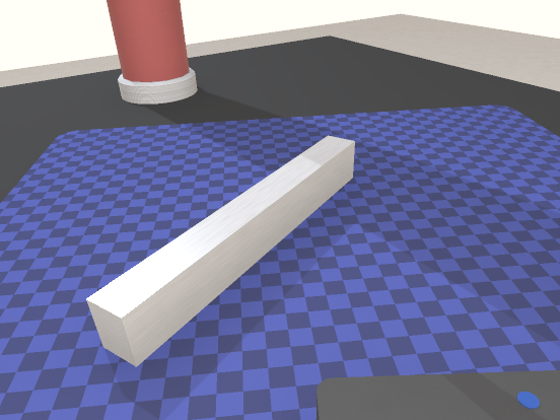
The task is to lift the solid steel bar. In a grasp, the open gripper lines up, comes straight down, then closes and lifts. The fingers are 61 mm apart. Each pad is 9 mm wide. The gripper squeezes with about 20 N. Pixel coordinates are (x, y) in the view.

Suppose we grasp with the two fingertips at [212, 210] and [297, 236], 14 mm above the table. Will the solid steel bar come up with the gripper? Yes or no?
Yes
